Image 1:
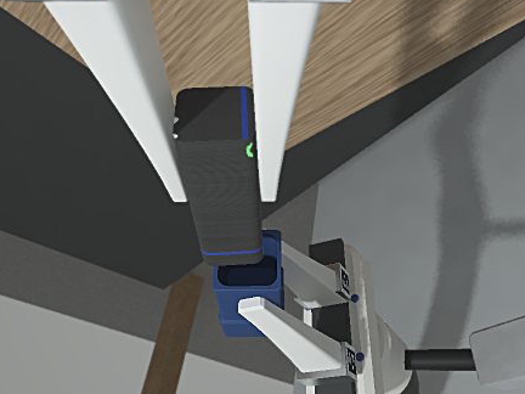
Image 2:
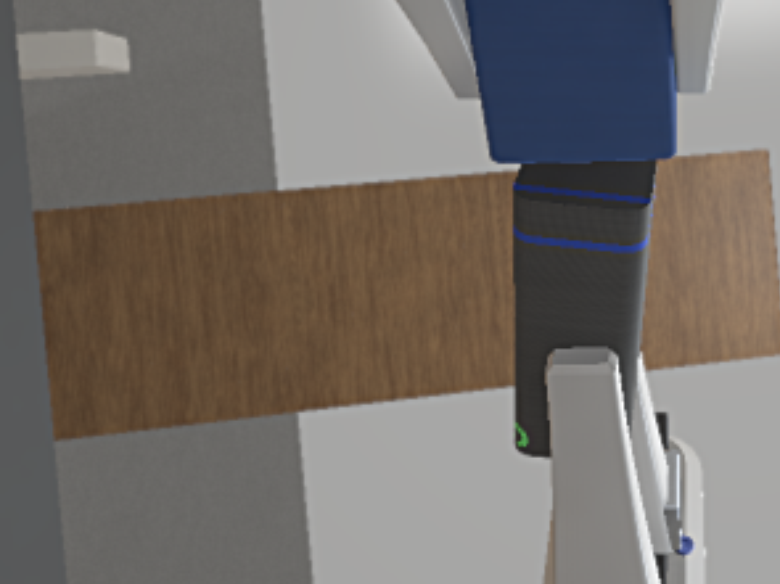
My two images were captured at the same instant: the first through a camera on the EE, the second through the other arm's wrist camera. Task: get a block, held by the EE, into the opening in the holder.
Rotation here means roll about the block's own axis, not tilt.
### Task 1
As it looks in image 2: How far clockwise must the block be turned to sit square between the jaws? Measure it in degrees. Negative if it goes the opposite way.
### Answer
-3.4
